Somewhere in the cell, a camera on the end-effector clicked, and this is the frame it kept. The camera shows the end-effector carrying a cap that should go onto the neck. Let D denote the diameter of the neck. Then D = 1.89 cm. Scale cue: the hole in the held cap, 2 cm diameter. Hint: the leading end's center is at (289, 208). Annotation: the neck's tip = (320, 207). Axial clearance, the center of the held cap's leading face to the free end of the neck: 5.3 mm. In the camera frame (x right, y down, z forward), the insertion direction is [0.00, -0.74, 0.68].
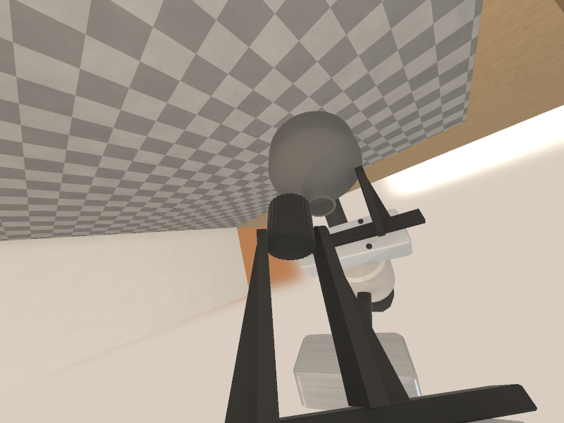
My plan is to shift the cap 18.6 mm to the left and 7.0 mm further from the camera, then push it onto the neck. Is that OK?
Not yet. That move goes the wrong way. Shift the cap 18.6 mm to the right and 7.0 mm further from the camera. Then push it straight on.
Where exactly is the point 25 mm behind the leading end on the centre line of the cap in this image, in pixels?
(290, 245)
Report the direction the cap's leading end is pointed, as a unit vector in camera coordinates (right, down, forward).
[0.00, -0.74, 0.68]
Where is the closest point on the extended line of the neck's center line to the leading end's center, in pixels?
(321, 213)
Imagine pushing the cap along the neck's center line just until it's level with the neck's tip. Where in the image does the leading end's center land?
(289, 202)
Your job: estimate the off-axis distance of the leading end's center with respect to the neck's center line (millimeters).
19.9 mm
